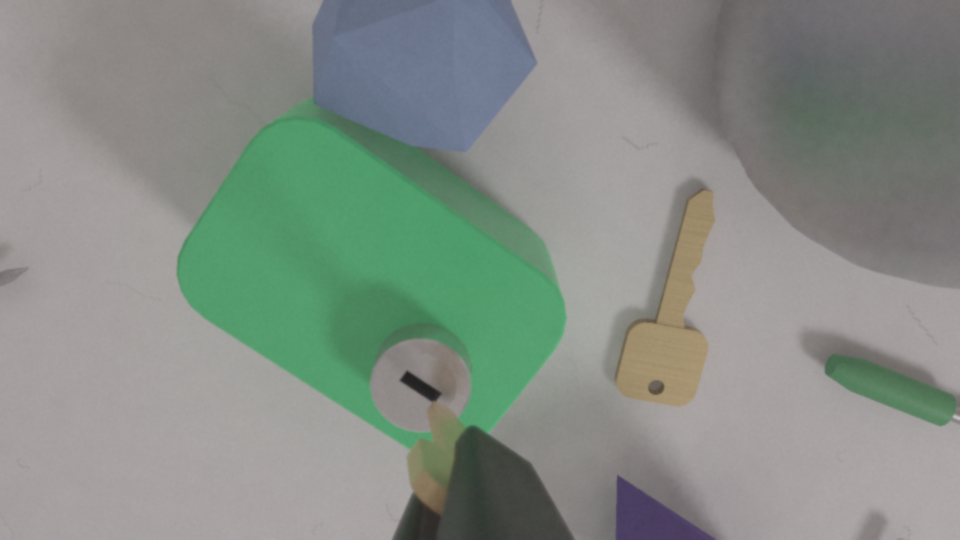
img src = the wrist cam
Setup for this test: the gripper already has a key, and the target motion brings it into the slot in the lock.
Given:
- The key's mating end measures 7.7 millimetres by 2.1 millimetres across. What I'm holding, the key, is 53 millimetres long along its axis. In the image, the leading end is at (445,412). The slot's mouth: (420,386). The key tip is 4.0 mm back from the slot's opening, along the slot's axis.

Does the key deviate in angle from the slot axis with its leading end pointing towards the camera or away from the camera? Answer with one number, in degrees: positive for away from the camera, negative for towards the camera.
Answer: 9

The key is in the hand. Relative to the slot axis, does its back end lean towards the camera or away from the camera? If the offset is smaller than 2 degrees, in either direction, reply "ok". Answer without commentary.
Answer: Towards

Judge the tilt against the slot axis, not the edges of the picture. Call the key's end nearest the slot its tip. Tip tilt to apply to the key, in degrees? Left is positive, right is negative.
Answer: -5°

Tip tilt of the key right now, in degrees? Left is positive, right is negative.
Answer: +5°

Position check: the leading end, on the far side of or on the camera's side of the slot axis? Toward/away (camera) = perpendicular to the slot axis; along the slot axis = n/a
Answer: Far side

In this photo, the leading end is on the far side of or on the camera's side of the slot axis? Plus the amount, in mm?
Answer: Far side, 3 mm

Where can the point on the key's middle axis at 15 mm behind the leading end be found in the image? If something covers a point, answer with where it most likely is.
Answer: (452,437)

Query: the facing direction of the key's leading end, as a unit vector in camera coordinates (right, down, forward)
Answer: [-0.12, -0.14, 0.98]

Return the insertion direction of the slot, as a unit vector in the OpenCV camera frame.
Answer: [-0.01, -0.28, 0.96]

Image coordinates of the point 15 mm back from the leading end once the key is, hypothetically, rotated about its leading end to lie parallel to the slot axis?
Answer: (442,449)

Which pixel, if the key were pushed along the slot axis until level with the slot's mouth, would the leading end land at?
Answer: (445,403)
